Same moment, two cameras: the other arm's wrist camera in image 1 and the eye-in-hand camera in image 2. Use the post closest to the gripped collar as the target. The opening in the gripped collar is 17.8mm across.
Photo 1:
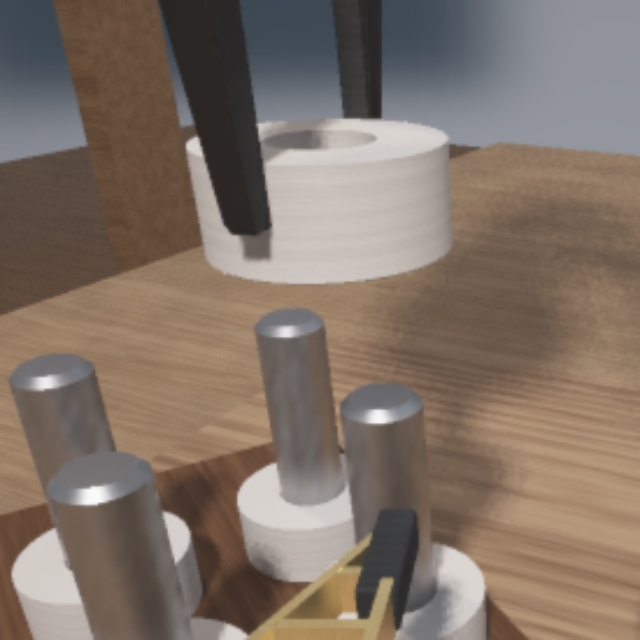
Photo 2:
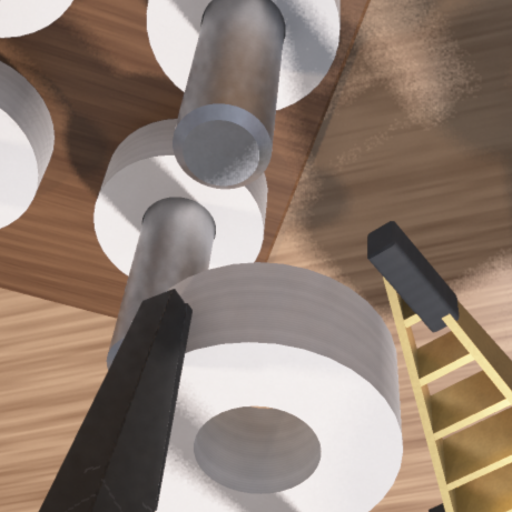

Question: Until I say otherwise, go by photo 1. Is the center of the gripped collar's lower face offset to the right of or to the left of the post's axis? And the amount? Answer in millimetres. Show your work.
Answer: Leading end at [332, 246], post at [380, 395]
Gap along the axis ≈ 36.7 mm
Pushed straight on, it lands at [353, 437]
Its miss has a component of 30.7 px to the left
Scale that way ≈ 5.13 px/mm
Offset = 30.7 / 5.13 = 6.0 mm
Answer: Left, 6.0 mm
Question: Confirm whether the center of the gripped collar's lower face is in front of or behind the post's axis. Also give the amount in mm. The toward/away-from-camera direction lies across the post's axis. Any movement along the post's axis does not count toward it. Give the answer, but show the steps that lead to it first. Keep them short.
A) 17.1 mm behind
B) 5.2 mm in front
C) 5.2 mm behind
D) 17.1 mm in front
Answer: Photo 1: leading end at [332, 246], post at [380, 395]
Photo 2: leading end at [264, 366], post at [221, 153]
Let g be the gap along the axis, d the offset away from photo 1's camera, and s the offset to the right in photo 1
s ≈ -6.0 mm
In photo 1 it looks 25.7 mm out along the axis: 0.9 g + 0.43 d + 0.01 s = 25.7
In photo 2 it looks 12.2 mm across the axis (right is positive): -0.88 d + 0.48 s = 12.2
Solving: g = 36.8 mm, d = -17.1 mm
Answer: D
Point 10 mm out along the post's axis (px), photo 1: [376, 351]
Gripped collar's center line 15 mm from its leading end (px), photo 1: [322, 154]
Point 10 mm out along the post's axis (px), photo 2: [215, 185]
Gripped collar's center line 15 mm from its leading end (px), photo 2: [258, 438]
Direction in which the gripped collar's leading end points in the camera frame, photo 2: [0.00, -0.60, 0.80]
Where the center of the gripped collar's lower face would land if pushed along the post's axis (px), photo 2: [276, 229]
